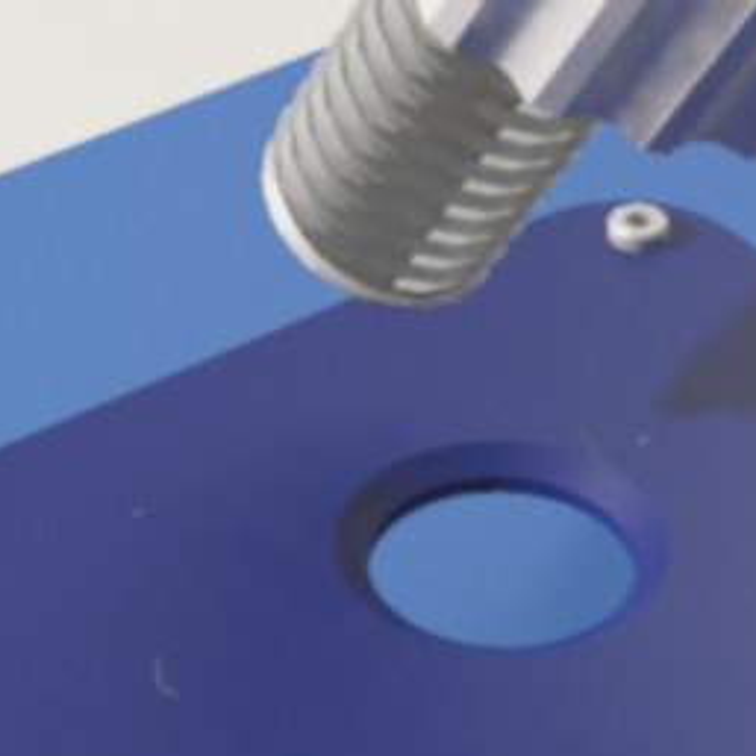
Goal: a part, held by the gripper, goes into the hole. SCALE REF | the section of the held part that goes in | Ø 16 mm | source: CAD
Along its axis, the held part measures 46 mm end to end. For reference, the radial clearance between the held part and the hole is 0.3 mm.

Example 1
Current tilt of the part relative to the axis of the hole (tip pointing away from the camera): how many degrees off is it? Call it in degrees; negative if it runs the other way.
18
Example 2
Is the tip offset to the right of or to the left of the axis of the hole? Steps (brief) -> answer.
Tip at (375, 208), hole at (502, 542)
Gap along the axis ≈ 11.9 mm
Pushed straight in, it lands at (374, 365)
Its miss has a component of 131.9 px to the left
Scale that way ≈ 15.9 px/mm
Offset = 131.9 / 15.9 = 8.3 mm
Final answer: left
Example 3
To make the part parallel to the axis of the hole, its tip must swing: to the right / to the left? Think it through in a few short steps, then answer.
Tip at (375, 208)
10 mm back along its center line: (442, 113)
If it were straight, that would be at (376, 67)
The difference has a component of 67.5 px to the right
At about 16.62 px/mm, that's 67.5 / 16.62 = 4.1 mm
Its top leans asin(4.1 / 10) = 24° that way, so its tip points to the left
Final answer: right
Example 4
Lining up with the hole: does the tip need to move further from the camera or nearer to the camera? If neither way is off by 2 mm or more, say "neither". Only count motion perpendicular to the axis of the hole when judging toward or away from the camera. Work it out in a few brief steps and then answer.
Tip at (375, 208), hole at (502, 542)
Gap along the axis ≈ 11.9 mm
Pushed straight in, it lands at (374, 365)
Its miss has a component of 174.4 px further from the camera
Scale that way ≈ 9.76 px/mm
Offset = 174.4 / 9.76 = 17.9 mm
Final answer: nearer
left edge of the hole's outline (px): (368, 539)
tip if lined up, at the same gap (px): (508, 384)
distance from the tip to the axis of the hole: 19.7 mm
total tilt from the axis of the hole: 30°
